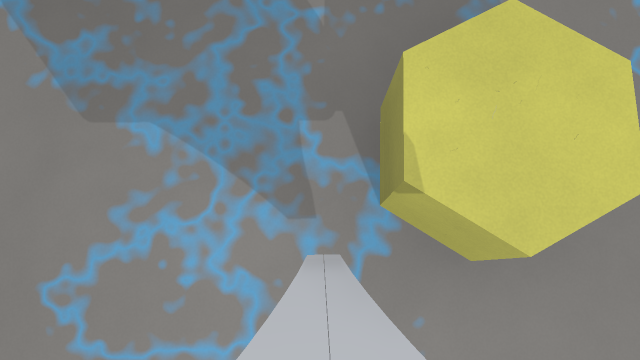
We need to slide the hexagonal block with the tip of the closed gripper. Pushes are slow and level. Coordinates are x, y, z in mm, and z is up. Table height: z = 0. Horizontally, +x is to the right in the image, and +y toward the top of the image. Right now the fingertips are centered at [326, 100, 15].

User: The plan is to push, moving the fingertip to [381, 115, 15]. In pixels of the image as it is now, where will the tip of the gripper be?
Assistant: [494, 215]

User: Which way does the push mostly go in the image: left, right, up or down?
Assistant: right

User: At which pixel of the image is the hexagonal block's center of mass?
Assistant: [490, 141]

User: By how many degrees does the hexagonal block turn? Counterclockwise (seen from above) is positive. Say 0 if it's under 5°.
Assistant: 25

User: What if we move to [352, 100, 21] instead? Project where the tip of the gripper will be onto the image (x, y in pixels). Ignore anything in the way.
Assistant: [410, 261]

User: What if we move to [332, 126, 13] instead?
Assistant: [340, 183]
